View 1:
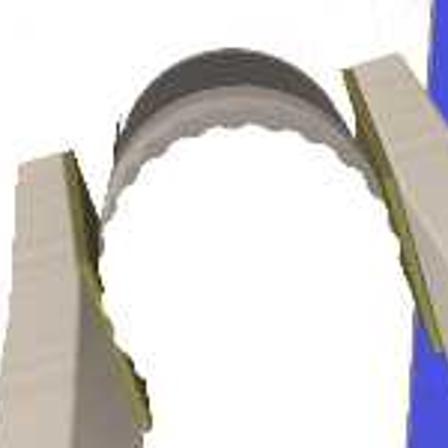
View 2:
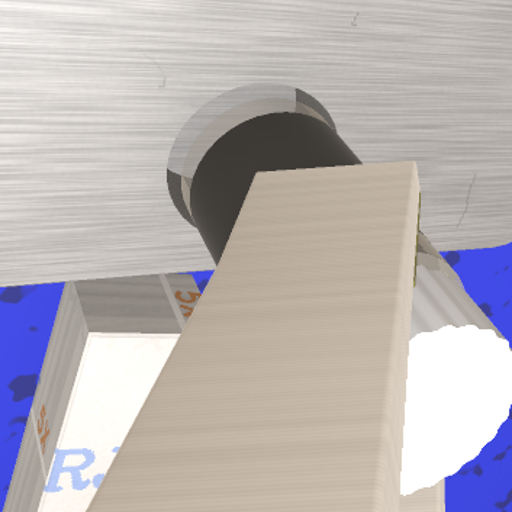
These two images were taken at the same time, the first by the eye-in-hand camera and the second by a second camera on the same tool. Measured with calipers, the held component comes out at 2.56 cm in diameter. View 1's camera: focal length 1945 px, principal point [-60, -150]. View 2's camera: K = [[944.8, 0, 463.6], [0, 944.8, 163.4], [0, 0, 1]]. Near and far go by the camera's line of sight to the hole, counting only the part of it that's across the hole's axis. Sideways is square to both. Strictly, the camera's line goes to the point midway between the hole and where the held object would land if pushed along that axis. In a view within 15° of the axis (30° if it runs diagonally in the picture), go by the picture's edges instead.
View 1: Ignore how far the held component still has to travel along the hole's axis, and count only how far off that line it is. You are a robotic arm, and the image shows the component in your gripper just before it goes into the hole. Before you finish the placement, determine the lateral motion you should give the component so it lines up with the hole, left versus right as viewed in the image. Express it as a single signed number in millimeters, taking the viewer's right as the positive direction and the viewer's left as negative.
+0.9 mm
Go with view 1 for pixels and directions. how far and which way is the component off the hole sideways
0.9 mm left
